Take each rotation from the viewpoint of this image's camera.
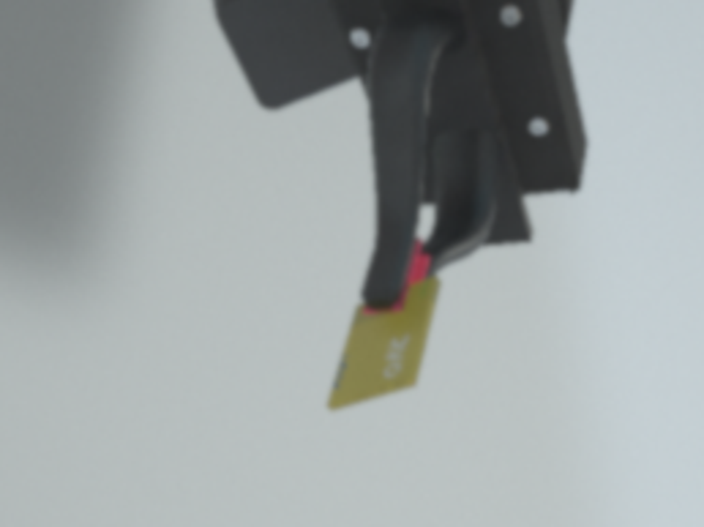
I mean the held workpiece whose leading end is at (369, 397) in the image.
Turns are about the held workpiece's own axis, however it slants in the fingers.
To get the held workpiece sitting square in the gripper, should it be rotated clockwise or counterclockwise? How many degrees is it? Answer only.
clockwise, 17°
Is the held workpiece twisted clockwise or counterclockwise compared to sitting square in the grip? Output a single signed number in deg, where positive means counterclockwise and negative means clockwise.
17
